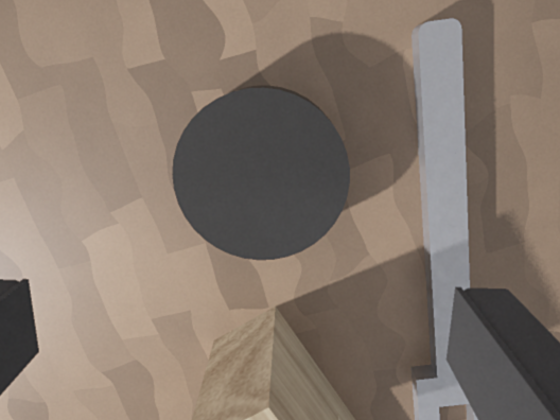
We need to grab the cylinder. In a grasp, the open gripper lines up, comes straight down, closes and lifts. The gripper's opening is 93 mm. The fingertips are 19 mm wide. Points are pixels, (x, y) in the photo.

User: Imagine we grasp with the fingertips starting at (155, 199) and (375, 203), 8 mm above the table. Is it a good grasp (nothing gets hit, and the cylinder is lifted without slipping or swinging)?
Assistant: Yes.
